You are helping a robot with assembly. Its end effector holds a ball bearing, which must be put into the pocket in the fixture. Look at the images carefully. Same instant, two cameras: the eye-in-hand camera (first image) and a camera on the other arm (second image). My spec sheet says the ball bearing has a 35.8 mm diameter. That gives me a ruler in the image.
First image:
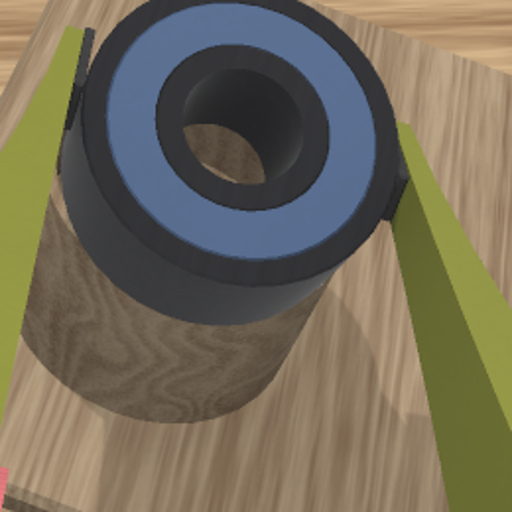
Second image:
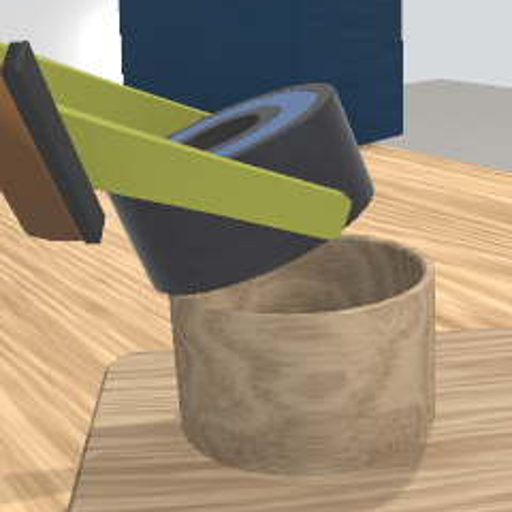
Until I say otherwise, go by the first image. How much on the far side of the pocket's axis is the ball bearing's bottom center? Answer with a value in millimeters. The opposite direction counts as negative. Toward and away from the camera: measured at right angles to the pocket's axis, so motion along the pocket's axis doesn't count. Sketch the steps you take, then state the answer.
The first image: bottom at [209, 176], pocket at [200, 176]
The second image: bottom at [260, 231], pocket at [301, 269]
Let g be the gap along the axis, d the offset away from the first image's camera, and s the offset to the right in the first image
s ≈ 1.1 mm
In the first image it looks 0.5 mm out along the axis: 0.7 g + 0.71 d = 0.5
In the second image it looks -5.7 mm across the axis (right is positive): 1.0 d - 0.03 s = -5.7
Solving: g = 6.5 mm, d = -5.7 mm
Final answer: -5.7

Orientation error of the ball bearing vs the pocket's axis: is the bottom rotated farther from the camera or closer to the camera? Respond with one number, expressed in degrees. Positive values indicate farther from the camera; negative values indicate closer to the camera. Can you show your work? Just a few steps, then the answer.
If it were straight, the ball bearing would be seen about 45° from end-on
It's seen about 25° from end-on
Its tail end leans 45 - 25 = 20° closer to the camera, so its bottom points farther from the camera
Final answer: 20
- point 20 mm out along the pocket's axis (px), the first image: [248, 64]
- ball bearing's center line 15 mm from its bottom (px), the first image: [241, 127]
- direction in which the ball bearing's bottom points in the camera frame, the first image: [-0.19, 0.47, 0.86]
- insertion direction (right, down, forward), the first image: [-0.25, 0.73, 0.63]
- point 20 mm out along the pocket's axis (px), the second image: [296, 137]
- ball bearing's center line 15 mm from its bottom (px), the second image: [220, 139]
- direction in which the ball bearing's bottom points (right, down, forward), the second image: [0.35, 0.88, 0.33]
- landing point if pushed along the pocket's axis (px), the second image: [263, 272]
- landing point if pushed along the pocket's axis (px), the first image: [194, 210]
